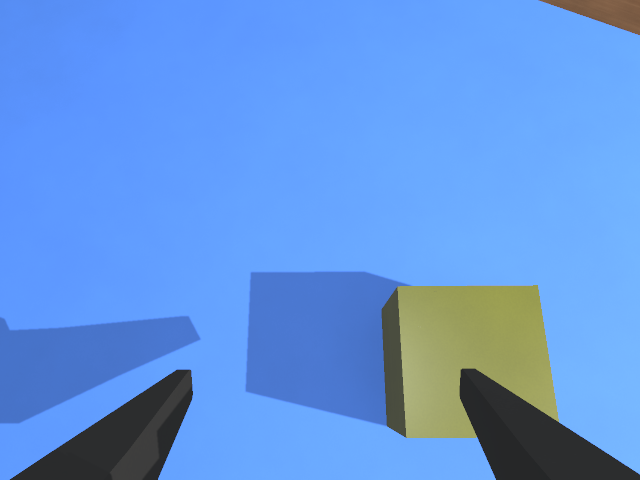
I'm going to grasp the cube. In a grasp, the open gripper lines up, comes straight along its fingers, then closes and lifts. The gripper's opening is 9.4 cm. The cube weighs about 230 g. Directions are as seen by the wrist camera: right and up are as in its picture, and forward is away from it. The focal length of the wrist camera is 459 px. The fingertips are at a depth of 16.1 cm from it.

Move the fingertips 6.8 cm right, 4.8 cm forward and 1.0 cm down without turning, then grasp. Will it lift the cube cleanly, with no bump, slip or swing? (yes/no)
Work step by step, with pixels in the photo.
Open fingertips: (371, 372) and (578, 371)
Their height above the table: 5.0 cm
Way in: clear.
The fingers overlap it by 1.9 cm from their tips.
Width at the pads: 6.2 cm
Once gripped, the pads press on it head-on.
Weight: about 230 g
Center of mass: (455, 362)
The pads can hold that.
Answer: yes
